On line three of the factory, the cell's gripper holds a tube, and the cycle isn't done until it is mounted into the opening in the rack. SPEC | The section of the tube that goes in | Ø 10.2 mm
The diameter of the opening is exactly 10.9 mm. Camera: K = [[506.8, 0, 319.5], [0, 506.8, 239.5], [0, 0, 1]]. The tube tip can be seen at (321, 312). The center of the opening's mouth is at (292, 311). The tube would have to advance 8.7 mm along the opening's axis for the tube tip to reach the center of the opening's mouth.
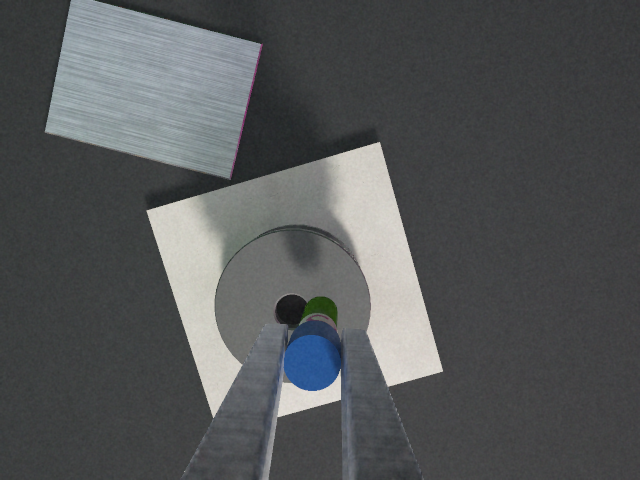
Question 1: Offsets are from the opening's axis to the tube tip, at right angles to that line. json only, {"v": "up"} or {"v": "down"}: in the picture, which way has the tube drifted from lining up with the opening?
{"v": "up"}

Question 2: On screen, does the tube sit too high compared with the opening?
Yes

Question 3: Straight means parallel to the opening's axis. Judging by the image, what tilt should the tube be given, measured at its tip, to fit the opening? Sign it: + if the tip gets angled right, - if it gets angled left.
-2°

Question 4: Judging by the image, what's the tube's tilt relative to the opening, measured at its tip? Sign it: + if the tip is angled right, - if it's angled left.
2°

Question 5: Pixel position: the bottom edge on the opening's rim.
(292, 328)

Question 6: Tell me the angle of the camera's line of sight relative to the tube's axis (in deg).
14°

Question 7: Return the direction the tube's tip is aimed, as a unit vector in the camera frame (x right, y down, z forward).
[0.04, -0.10, 0.99]

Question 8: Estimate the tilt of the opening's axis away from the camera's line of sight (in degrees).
14°

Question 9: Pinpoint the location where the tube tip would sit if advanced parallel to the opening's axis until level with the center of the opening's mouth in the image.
(321, 305)

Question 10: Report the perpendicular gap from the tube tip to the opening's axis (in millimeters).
9 mm
